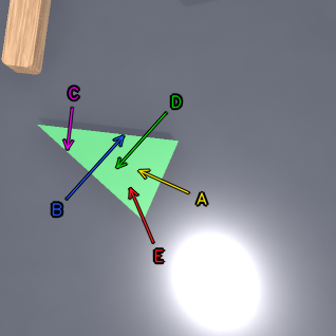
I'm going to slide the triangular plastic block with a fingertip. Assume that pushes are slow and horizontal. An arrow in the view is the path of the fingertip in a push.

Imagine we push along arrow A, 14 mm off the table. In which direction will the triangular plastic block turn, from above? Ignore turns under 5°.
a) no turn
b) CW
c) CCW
a
